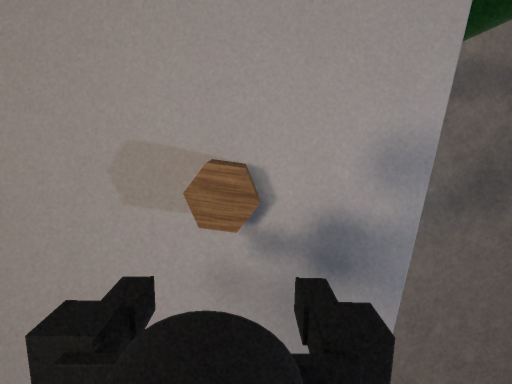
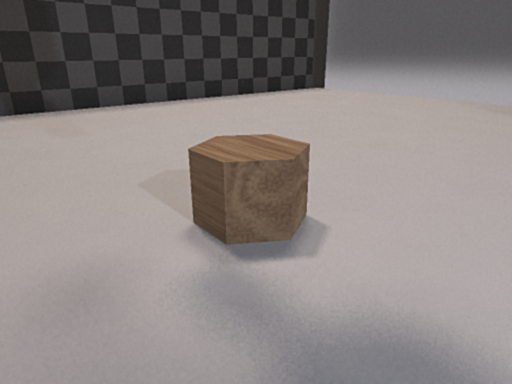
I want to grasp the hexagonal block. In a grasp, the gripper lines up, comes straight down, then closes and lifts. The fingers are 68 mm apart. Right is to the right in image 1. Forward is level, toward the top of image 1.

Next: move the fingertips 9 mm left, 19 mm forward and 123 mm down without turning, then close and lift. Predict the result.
It's held firmly, and lifts cleanly.

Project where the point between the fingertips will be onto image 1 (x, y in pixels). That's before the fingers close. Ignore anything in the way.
(226, 201)

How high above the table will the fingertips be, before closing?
12 mm
